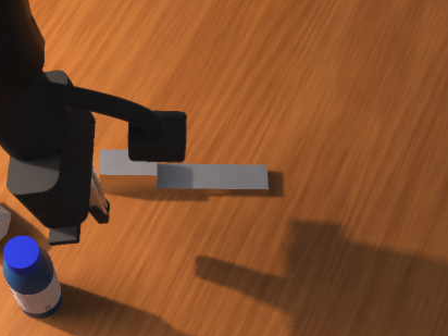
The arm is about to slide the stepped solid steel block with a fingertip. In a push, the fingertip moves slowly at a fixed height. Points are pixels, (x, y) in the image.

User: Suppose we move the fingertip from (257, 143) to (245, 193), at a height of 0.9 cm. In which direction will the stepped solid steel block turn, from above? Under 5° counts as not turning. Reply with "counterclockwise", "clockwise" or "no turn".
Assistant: clockwise
